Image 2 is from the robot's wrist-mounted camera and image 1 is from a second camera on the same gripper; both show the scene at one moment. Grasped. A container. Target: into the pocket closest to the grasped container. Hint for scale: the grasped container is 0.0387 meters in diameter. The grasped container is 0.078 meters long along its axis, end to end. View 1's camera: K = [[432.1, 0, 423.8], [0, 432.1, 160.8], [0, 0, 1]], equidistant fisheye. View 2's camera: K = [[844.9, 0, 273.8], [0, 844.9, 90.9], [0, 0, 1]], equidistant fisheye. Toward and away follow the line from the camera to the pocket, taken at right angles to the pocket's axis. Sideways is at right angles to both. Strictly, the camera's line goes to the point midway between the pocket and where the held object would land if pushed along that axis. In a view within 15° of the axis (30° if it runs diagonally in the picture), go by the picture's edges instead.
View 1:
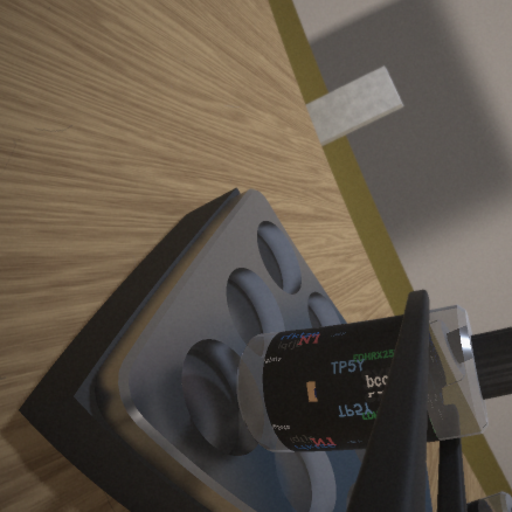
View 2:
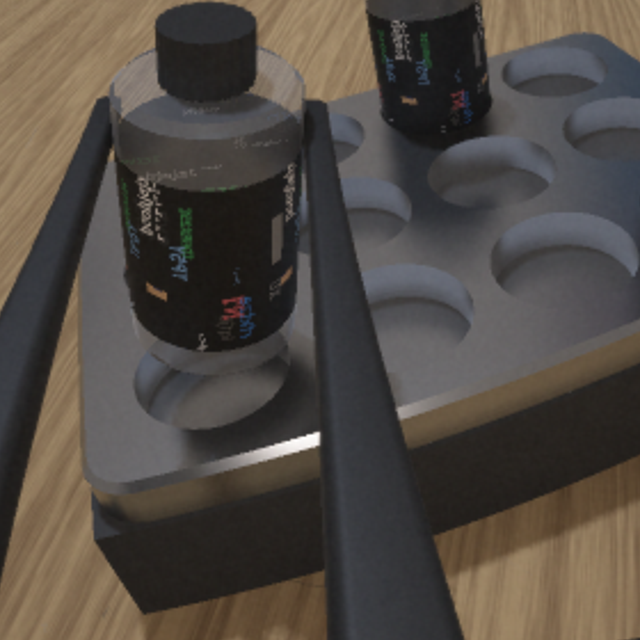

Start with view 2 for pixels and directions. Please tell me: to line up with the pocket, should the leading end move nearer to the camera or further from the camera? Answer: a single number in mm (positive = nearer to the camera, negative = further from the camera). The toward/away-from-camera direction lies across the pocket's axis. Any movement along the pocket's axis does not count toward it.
+1
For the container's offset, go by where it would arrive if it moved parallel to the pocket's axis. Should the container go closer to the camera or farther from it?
Closer
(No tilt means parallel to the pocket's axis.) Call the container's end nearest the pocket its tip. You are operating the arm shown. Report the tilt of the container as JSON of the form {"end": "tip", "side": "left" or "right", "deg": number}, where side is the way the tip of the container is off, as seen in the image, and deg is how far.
{"end": "tip", "side": "left", "deg": 11}
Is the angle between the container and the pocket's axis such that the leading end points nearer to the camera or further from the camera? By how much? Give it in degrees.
6 degrees further
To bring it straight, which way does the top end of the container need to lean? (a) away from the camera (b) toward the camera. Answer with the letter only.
a
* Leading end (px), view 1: [266, 392]
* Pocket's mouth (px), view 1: [226, 396]
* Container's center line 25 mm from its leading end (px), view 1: [339, 387]
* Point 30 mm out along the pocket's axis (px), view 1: [301, 374]
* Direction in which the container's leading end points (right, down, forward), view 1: [-0.97, 0.22, 0.06]
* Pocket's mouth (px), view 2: [211, 368]
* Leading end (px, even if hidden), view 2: [214, 321]
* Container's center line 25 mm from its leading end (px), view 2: [211, 241]
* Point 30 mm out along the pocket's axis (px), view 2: [179, 277]
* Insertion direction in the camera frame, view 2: [0.20, 0.88, 0.44]
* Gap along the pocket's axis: 13 mm
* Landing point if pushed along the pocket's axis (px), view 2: [226, 358]
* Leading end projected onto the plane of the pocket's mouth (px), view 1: [235, 401]
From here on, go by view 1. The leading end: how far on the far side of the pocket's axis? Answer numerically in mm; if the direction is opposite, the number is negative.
+4
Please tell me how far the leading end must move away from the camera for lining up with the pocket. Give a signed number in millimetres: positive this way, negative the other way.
-4
